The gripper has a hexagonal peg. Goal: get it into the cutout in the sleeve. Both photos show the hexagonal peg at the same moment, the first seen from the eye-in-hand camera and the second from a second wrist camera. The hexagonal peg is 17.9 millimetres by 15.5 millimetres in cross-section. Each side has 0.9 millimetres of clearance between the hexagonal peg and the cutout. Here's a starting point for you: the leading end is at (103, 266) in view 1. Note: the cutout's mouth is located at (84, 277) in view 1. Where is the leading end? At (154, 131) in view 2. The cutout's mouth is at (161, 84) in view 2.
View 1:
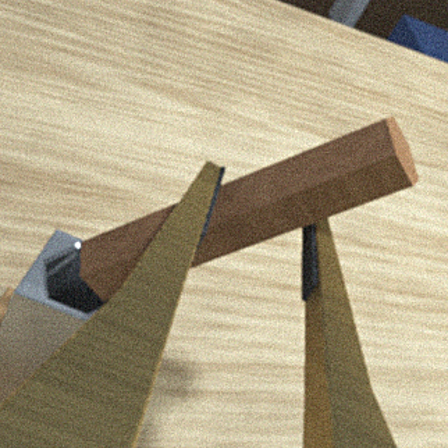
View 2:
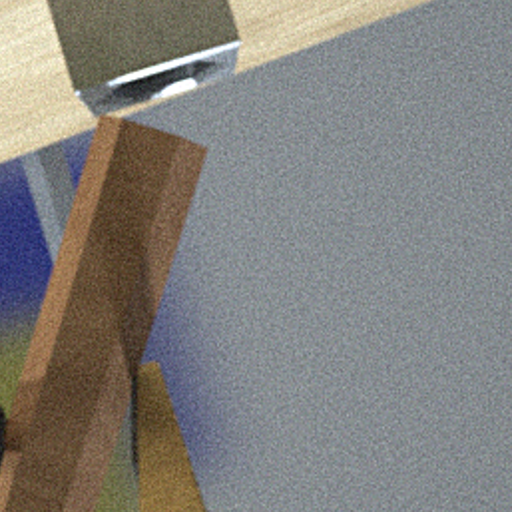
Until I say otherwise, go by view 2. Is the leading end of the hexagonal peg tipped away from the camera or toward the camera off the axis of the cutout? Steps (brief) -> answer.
If it were straight, the hexagonal peg would be seen about 82° from end-on
It's seen about 87° from end-on
Its tail end leans 87 - 82 = 5° away from the camera, so its leading end points toward the camera
=> toward
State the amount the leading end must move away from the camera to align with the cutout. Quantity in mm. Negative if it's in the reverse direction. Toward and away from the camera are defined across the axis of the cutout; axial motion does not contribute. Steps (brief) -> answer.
View 2: leading end at (154, 131), cutout at (161, 84)
View 1: leading end at (103, 266), cutout at (84, 277)
Let g be the gap along the axis, d the offset away from view 2's camera, and s the offset to the right in view 2
s ≈ -3.2 mm
In view 2 it looks 6.5 mm out along the axis: 0.98 g + 0.19 d = 6.5
In view 1 it looks 4.0 mm out along the axis: 0.6 g + 0.8 d + 0.06 s = 4.0
Solving: g = 6.6 mm, d = 0.3 mm
=> -0.3
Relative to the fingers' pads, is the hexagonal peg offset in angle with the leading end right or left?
right
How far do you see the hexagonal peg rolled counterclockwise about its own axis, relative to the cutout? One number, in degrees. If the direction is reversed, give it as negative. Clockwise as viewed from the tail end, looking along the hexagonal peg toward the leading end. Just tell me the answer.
0
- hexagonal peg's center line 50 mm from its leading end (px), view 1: (275, 199)
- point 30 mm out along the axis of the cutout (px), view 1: (118, 201)
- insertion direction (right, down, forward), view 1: [-0.48, 0.72, 0.51]
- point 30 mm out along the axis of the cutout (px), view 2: (216, 267)
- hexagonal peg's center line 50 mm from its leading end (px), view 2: (62, 428)
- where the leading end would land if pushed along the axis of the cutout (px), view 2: (141, 90)
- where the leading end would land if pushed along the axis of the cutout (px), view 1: (96, 281)
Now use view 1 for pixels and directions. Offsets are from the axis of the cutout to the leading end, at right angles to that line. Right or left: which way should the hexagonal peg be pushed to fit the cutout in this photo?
It should be pushed to the left.
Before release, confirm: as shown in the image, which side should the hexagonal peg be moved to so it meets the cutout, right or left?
Left
